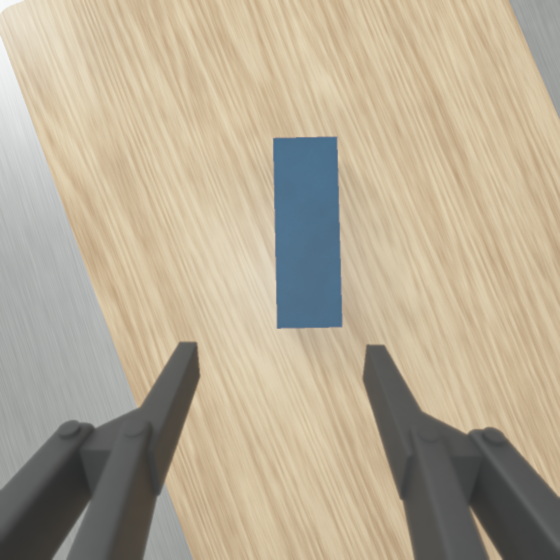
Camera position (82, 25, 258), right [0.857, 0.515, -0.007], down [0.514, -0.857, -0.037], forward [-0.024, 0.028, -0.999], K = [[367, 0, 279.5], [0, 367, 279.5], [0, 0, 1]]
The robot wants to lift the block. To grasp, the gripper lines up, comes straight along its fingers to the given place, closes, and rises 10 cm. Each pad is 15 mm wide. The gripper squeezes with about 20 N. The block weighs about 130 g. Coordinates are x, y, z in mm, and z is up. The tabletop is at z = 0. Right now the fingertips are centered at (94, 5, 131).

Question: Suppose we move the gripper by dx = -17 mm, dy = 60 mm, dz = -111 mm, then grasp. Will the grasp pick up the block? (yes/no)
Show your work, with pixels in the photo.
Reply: Open fingertips: (263, 237) and (350, 238)
Their height above the table: 20 mm
Way in: clear.
The fingers overlap it by 13 mm from their tips.
Width at the pads: 41 mm
Once gripped, the pads press on it head-on.
Weight: about 130 g
Center of mass: (305, 235)
The pads can hold that.
Answer: yes

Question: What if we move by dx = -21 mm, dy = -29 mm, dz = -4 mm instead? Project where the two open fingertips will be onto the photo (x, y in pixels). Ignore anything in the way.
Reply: (110, 397) and (270, 400)

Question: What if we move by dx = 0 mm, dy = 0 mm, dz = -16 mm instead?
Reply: (208, 352) and (354, 354)
